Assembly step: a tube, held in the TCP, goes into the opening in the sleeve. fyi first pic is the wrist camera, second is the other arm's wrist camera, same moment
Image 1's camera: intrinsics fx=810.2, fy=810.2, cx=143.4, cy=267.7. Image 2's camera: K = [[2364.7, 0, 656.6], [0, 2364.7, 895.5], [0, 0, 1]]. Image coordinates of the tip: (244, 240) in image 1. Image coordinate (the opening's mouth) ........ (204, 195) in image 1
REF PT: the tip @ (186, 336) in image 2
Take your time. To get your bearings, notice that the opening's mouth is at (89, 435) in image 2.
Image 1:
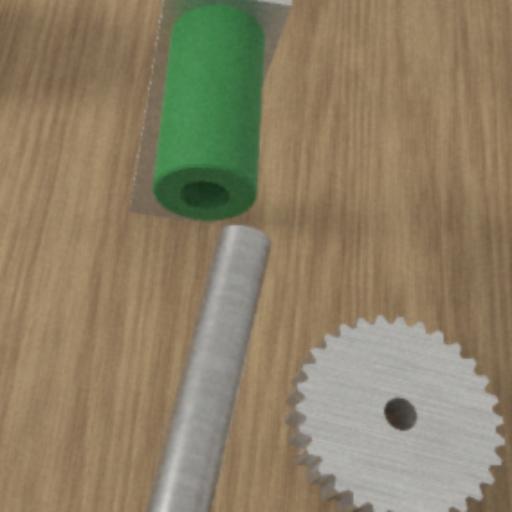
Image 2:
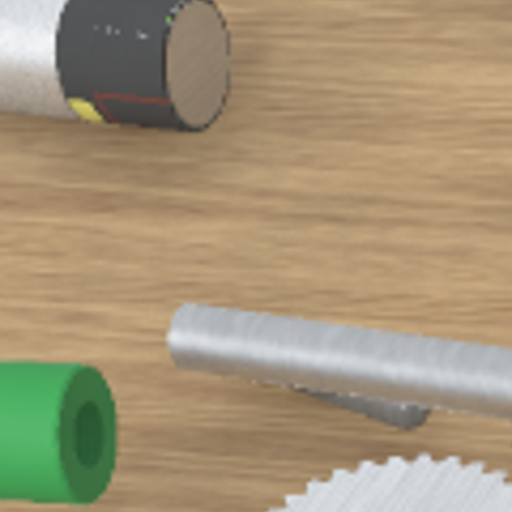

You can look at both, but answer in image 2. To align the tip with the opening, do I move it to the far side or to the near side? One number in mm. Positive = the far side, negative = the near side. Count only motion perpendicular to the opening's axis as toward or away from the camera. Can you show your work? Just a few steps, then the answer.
Image 2: tip at (186, 336), opening at (89, 435)
Image 1: tip at (244, 240), opening at (204, 195)
Let g be the gap along the axis, d the offset away from image 2's camera, and s the offset downward in image 2
s ≈ -11.8 mm
In image 2 it looks 10.8 mm out along the axis: 0.9 g + 0.44 d + 0.01 s = 10.8
In image 1 it looks 6.0 mm across the axis (right is positive): 0.75 d - 0.66 s = 6.0
Solving: g = 13.3 mm, d = -2.4 mm
Answer: 2.4
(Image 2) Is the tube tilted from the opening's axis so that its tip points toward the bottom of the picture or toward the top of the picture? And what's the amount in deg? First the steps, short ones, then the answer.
Tip at (186, 336)
30 mm back along its center line: (419, 371)
If it were straight, that would be at (434, 347)
The difference has a component of 24.7 px toward the bottom of the picture
At about 9.13 px/mm, that's 24.7 / 9.13 = 2.7 mm
Its back end leans asin(2.7 / 30) = 5° that way, so its tip points toward the top of the picture
Answer: up, 5°
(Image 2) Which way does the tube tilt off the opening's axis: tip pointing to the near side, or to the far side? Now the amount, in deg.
far side, 8°
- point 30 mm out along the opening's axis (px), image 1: (188, 375)
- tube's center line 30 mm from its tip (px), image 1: (193, 447)
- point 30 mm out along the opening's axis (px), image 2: (328, 448)
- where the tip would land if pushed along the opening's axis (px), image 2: (80, 331)
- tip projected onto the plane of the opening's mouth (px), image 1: (248, 160)
